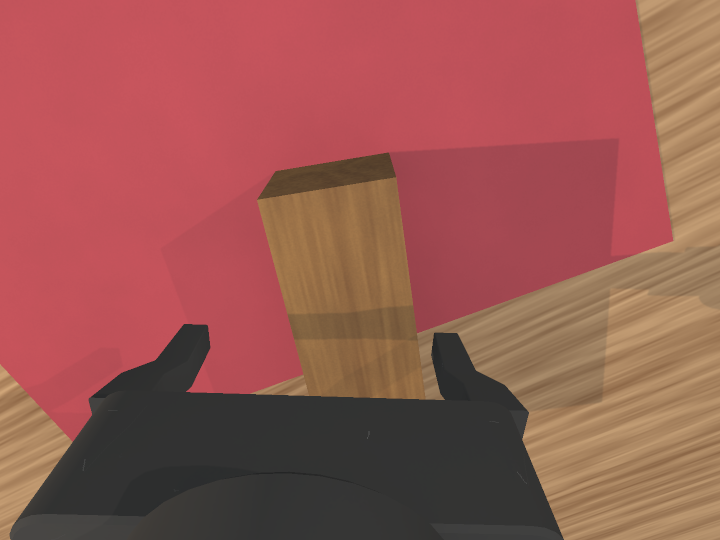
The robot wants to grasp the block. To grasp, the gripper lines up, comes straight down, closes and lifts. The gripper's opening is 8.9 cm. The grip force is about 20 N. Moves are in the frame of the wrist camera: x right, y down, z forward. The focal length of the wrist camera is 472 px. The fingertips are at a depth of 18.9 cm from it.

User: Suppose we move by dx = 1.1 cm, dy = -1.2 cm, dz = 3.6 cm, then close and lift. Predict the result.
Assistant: It's held firmly, and lifts cleanly.

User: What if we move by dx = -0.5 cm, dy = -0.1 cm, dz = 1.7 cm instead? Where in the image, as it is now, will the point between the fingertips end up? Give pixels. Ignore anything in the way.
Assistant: (313, 332)

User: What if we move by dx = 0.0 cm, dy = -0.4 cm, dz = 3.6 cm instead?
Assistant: (327, 321)
